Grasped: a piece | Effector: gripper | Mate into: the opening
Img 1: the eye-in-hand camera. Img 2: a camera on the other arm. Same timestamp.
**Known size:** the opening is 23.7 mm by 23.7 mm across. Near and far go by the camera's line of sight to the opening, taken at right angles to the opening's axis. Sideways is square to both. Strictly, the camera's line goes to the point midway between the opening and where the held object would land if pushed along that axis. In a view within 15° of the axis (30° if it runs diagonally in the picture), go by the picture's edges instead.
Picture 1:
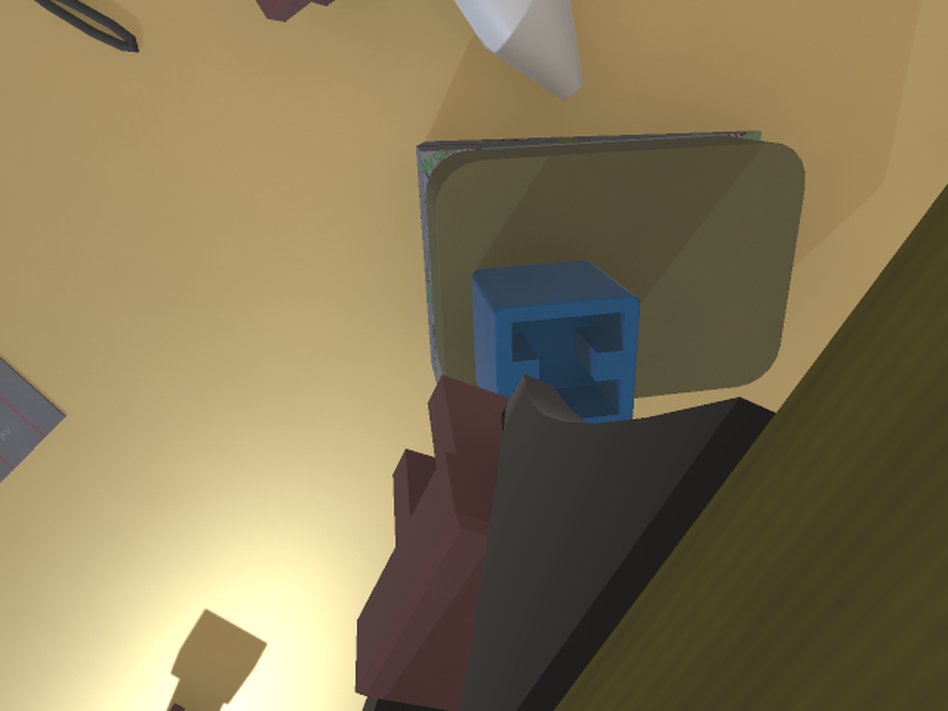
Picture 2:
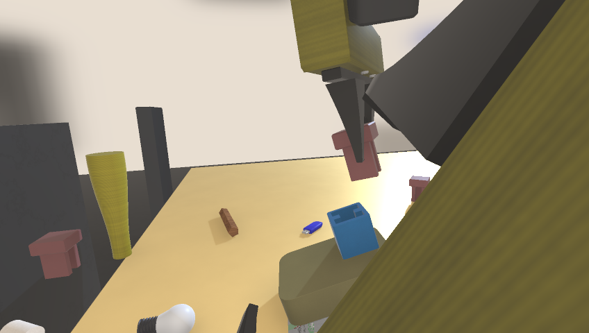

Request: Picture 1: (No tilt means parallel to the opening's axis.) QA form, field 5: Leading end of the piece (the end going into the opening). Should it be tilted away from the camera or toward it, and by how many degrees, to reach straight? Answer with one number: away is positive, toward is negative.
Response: 4°
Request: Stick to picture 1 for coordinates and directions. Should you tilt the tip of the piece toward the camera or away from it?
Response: away
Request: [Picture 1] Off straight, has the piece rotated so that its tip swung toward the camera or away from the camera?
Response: Toward the camera
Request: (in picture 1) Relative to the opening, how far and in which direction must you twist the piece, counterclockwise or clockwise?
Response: Twist it 27° counterclockwise.
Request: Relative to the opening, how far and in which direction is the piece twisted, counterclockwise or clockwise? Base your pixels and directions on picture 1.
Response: It's twisted 27° clockwise.
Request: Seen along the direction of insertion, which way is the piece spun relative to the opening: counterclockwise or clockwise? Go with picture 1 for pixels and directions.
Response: It's spun clockwise.
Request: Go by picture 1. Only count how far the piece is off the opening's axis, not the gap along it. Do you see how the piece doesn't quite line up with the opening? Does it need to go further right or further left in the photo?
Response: It needs to go further right.
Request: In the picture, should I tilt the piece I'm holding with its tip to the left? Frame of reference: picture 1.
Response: Yes
